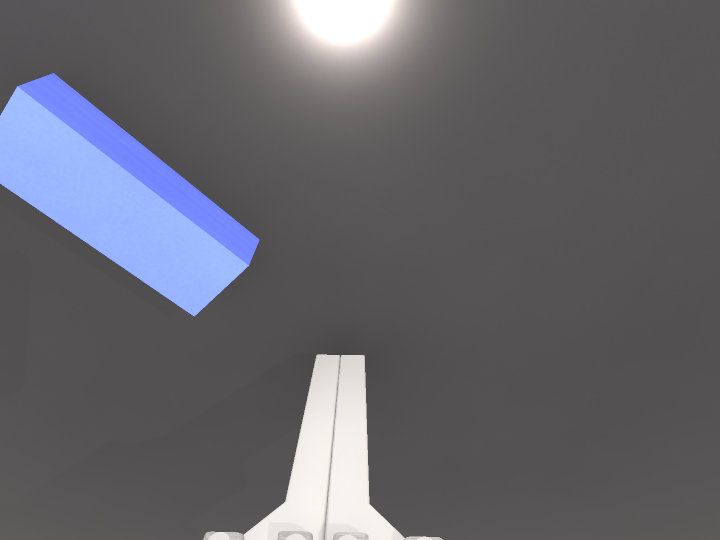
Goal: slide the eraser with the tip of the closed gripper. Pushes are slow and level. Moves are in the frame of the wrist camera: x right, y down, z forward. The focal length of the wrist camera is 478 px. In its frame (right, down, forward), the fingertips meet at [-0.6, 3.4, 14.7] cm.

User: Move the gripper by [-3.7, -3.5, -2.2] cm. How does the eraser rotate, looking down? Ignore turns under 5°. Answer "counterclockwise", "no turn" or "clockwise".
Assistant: no turn
